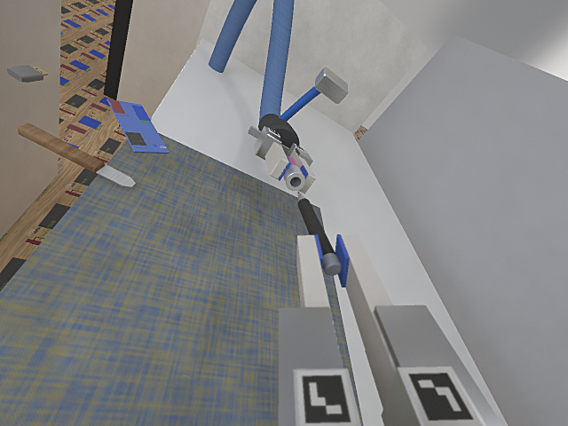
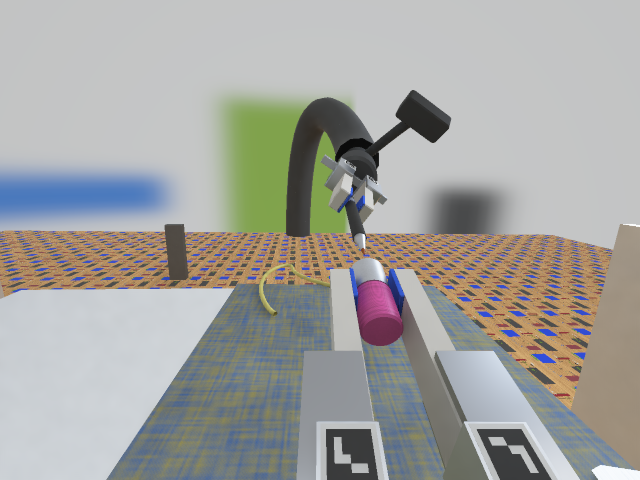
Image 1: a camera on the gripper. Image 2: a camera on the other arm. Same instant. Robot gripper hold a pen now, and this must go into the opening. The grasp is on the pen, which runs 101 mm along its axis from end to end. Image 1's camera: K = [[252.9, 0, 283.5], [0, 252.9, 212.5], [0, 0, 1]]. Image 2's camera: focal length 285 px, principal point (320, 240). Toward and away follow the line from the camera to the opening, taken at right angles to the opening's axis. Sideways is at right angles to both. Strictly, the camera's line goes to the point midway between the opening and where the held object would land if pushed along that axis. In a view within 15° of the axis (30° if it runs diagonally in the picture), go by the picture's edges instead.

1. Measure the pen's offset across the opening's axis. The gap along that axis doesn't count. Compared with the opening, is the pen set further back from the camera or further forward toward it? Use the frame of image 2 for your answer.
Further back

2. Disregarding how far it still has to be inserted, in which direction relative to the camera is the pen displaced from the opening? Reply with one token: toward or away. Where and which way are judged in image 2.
away

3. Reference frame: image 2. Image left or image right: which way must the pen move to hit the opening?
Image left

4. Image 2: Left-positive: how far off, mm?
-1.5 mm

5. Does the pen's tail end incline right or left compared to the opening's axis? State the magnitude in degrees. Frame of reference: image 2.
0 degrees

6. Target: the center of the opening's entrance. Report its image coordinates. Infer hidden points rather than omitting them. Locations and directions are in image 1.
(295, 182)

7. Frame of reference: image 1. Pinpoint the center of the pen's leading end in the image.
(298, 191)

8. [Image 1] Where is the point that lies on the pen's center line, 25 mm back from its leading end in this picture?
(304, 205)

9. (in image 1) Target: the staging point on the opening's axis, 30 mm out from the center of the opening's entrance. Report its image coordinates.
(302, 196)

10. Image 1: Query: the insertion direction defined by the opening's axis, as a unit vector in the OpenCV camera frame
[-0.15, -0.51, 0.84]

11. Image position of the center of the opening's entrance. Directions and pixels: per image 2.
(366, 271)

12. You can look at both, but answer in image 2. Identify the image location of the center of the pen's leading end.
(364, 254)

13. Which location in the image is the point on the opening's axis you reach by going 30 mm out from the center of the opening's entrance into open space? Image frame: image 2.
(360, 247)

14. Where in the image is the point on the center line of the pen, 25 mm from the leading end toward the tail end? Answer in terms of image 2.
(359, 237)

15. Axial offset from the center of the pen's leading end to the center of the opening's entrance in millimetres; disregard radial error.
22.0 mm

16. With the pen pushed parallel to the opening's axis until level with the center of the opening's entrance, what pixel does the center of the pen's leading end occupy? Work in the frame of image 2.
(369, 272)

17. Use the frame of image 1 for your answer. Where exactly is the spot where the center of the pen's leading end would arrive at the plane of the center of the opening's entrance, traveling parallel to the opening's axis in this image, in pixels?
(293, 181)

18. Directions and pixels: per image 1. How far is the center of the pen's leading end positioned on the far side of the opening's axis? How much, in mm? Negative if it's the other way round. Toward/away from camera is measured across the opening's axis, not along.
-1.0

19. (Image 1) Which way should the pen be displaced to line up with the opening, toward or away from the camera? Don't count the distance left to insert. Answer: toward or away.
away
